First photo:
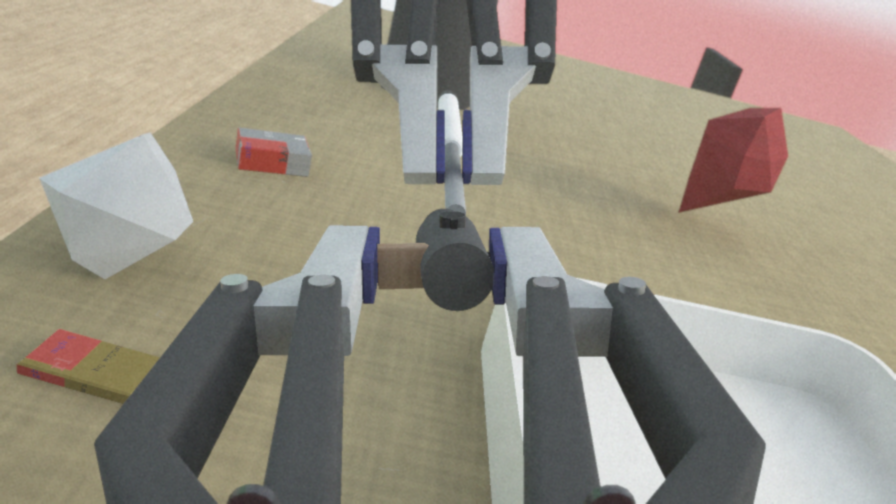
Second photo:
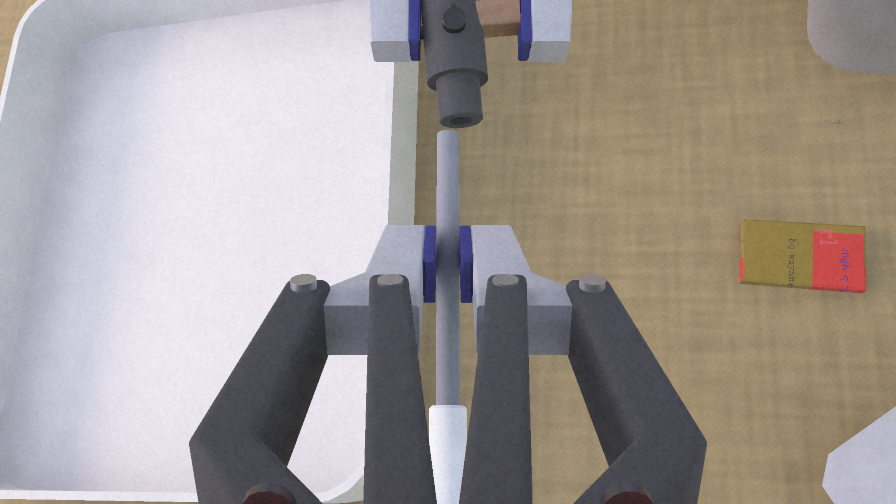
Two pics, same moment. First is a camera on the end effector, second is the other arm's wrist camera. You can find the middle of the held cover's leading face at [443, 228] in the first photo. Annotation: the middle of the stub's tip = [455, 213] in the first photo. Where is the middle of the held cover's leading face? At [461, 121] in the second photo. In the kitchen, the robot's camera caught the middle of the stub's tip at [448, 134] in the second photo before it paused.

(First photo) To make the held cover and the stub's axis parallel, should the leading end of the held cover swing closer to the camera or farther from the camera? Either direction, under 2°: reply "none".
closer
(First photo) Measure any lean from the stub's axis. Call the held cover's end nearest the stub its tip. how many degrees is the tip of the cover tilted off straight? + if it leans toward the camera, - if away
-4°
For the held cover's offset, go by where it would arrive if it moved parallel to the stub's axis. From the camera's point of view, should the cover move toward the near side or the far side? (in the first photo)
Toward the near side.
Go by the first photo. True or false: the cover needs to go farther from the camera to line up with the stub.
False
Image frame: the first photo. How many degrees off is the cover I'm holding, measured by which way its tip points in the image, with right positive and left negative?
-5°
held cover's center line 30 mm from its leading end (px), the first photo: [456, 270]
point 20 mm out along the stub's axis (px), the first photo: [457, 244]
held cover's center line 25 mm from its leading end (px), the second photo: [452, 22]
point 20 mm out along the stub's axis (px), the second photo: [448, 56]
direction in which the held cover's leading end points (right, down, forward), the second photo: [0.08, 0.98, -0.17]
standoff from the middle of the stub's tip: 4.3 mm
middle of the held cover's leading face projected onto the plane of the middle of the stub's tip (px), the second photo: [461, 138]
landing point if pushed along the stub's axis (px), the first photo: [443, 222]
